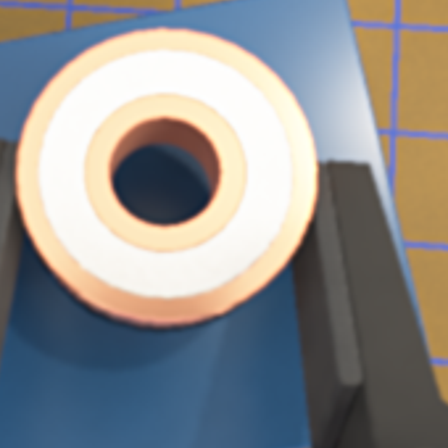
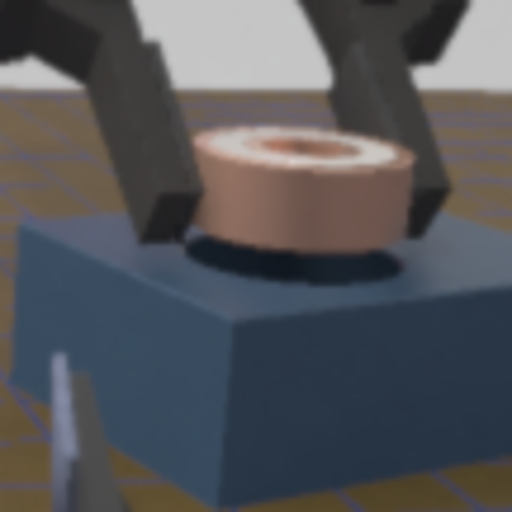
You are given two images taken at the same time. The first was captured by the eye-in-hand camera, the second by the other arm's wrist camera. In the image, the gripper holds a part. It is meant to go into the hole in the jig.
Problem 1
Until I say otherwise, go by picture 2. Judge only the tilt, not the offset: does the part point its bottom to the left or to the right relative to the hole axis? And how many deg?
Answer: 0°
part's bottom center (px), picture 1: x=159, y=192
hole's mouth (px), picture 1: x=157, y=199
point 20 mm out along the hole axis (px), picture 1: x=165, y=168
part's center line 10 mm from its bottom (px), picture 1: x=163, y=176
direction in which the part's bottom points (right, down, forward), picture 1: [0.06, 0.15, 0.99]
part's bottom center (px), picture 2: x=295, y=224
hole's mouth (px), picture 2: x=292, y=255
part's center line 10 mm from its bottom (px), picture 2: x=301, y=165
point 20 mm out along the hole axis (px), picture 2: x=303, y=137
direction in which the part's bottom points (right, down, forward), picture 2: [-0.04, 0.96, 0.28]
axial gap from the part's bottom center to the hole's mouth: 5.3 mm
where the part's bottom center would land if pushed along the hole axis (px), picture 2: x=292, y=255
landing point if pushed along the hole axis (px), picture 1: x=157, y=199
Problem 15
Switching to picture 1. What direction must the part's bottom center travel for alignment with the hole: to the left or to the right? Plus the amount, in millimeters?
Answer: 0.0 mm
